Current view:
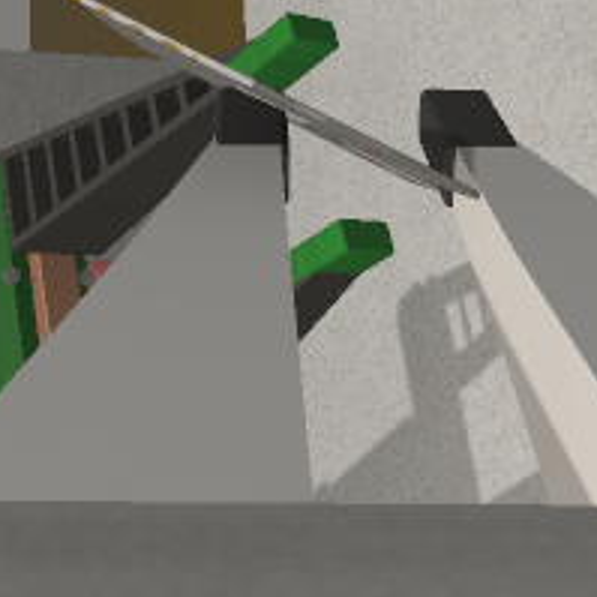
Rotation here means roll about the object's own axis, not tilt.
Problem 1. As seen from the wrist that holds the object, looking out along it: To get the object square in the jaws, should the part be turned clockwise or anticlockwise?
anticlockwise
